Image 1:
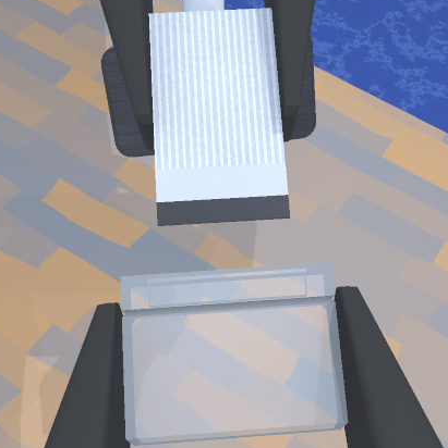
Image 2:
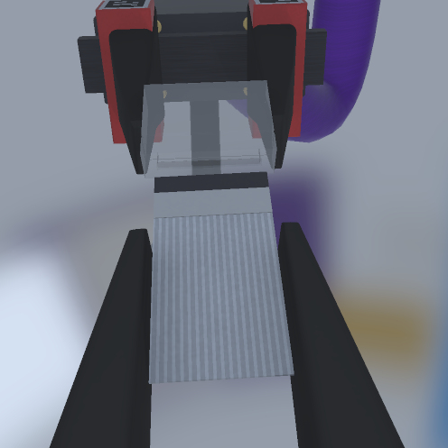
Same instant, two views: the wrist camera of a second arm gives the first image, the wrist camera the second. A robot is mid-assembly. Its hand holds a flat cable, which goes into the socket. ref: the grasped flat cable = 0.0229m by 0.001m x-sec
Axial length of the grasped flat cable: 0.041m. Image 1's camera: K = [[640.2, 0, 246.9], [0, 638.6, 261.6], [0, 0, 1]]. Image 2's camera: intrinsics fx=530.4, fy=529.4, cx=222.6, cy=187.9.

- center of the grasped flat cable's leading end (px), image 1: (224, 221)
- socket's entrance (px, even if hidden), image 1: (226, 275)
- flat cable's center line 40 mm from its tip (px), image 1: (210, 16)
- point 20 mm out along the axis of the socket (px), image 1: (218, 153)
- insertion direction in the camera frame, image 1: [0.07, 0.97, -0.22]
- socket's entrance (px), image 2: (209, 163)
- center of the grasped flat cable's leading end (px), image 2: (210, 175)
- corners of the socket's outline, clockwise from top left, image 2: (157, 163), (260, 158), (260, 164), (158, 168)
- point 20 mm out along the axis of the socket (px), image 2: (212, 236)
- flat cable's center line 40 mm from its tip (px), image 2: (221, 372)
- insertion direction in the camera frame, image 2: [-0.05, -0.79, 0.60]
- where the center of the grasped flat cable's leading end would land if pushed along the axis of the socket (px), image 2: (208, 134)
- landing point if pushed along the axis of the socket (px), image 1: (228, 287)

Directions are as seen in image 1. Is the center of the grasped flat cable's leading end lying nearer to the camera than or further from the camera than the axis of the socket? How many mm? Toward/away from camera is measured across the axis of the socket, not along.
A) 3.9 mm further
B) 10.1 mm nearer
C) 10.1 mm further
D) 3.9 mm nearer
C

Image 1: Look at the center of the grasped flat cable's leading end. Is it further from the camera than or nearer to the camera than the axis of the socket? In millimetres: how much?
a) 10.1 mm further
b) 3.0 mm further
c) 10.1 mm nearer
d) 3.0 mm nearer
a

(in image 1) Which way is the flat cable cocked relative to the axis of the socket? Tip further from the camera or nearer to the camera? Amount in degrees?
0°

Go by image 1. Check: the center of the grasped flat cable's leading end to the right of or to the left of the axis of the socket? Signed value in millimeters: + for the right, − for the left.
0.2

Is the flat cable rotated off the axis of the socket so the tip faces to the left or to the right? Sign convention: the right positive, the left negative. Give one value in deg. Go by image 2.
0
